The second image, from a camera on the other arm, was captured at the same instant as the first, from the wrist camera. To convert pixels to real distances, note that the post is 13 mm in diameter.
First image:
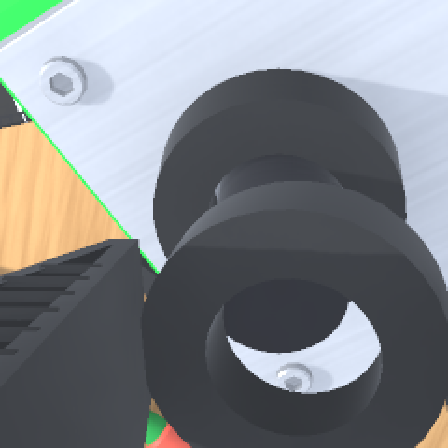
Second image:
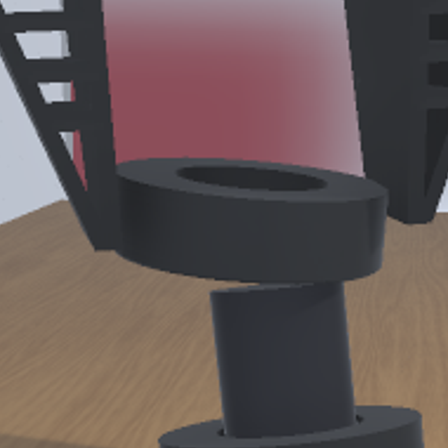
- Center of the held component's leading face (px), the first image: [303, 321]
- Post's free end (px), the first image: [277, 297]
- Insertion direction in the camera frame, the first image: [0.00, -0.65, 0.76]
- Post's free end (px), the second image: [276, 285]
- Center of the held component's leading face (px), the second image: [248, 255]
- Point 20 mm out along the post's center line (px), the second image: [254, 73]
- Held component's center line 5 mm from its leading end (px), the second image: [251, 203]
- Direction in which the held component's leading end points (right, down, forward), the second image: [-0.09, 0.94, 0.32]
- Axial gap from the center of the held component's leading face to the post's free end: 3 mm
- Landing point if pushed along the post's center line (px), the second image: [251, 287]
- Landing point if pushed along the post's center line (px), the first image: [303, 301]
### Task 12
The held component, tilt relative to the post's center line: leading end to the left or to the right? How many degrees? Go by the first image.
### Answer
Right, 7°
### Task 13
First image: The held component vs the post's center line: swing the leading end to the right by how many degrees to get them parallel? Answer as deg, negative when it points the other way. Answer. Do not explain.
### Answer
-7
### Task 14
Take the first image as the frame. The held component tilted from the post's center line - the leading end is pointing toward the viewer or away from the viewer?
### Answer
Away
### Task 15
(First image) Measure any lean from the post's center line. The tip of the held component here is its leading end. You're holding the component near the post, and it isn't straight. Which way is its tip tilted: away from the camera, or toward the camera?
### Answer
away
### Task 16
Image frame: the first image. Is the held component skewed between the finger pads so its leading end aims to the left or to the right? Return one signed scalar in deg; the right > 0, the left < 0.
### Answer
7
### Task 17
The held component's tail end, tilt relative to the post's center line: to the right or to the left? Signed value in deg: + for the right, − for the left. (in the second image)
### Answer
9
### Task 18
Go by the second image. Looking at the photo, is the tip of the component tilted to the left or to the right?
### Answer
To the left.
